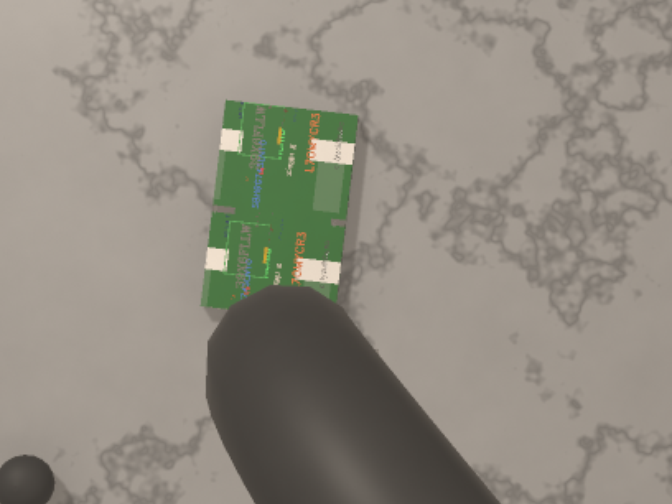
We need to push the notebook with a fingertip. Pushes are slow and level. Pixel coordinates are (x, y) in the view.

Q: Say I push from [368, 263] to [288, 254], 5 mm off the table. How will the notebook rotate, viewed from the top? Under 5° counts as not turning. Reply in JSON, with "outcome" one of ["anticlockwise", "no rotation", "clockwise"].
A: {"outcome": "clockwise"}
